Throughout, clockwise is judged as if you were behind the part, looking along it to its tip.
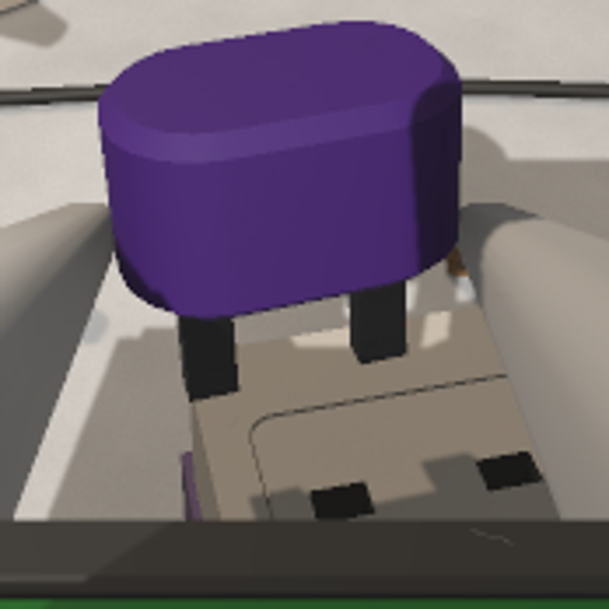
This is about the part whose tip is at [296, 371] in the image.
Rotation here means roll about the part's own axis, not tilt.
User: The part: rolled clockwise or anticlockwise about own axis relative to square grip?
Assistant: anticlockwise
